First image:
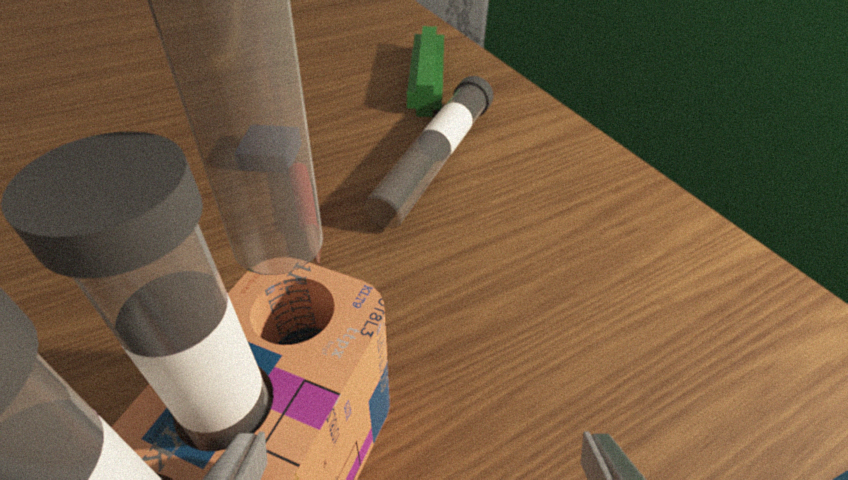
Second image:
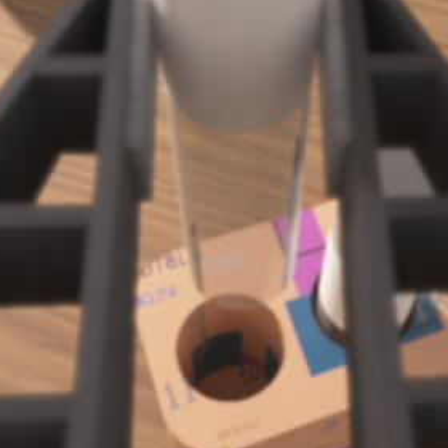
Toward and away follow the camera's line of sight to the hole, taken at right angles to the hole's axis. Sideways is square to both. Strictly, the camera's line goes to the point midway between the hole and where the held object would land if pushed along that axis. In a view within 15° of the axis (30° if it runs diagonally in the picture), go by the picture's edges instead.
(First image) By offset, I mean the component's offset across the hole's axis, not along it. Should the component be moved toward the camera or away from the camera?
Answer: away from the camera

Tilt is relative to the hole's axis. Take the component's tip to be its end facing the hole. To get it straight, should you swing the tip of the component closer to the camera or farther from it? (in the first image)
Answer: closer

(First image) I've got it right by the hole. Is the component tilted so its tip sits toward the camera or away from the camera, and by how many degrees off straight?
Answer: Tip away from the camera, 2°

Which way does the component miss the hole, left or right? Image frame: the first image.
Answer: right

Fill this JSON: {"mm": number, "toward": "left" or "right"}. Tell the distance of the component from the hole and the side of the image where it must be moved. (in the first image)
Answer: {"mm": 0.8, "toward": "left"}

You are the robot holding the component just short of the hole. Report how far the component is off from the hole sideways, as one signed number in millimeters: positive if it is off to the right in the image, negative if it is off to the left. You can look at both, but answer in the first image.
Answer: +0.8 mm
